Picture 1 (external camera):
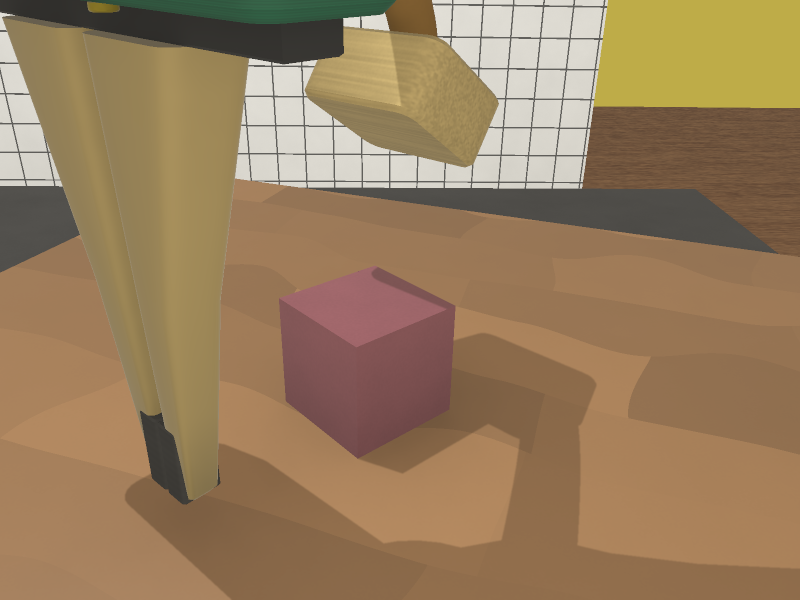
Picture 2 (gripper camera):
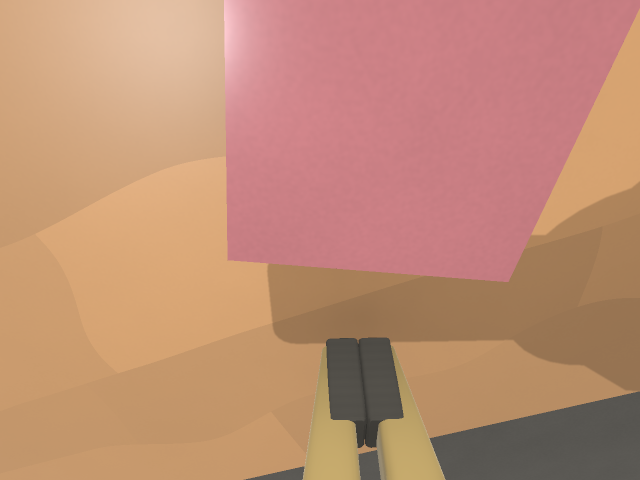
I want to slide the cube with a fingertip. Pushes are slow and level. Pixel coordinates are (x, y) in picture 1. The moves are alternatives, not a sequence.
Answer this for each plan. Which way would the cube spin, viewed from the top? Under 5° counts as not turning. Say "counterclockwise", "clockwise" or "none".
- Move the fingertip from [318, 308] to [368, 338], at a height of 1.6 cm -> clockwise
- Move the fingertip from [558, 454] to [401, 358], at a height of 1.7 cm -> counterclockwise
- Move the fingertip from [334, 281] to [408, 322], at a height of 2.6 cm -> clockwise
